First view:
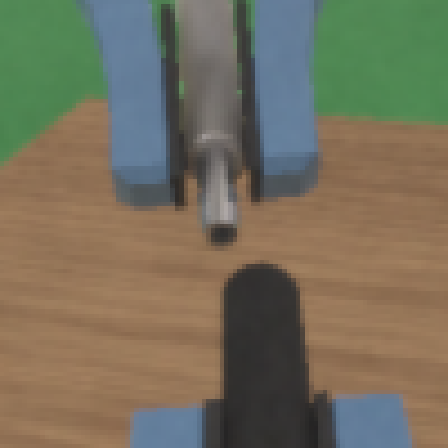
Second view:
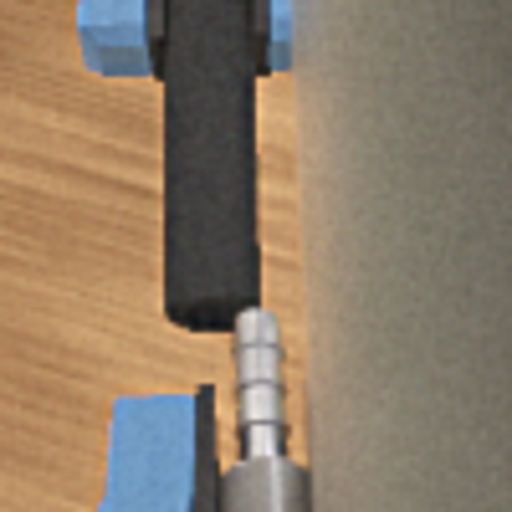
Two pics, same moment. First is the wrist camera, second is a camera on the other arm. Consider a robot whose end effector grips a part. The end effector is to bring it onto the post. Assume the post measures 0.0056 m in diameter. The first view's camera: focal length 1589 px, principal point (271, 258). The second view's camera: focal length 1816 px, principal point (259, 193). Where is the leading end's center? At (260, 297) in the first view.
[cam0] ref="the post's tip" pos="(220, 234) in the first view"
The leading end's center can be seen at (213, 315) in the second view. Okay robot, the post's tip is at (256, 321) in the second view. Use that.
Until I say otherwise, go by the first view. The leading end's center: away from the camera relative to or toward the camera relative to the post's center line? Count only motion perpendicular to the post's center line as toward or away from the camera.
Away

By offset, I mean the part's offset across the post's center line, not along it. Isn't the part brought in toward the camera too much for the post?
No

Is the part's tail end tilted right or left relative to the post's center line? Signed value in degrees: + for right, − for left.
-1

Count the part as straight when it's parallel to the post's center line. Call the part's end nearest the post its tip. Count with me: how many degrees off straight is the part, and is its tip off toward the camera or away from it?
11 degrees, away from the camera.
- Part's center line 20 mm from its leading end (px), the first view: (265, 371)
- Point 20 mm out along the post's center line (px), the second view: (249, 168)
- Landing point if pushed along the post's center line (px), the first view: (258, 272)

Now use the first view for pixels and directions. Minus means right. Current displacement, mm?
-4.5 mm

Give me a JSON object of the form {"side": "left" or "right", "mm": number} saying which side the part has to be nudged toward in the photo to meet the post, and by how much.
{"side": "left", "mm": 4.5}
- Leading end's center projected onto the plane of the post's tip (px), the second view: (214, 360)
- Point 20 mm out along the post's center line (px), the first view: (227, 328)
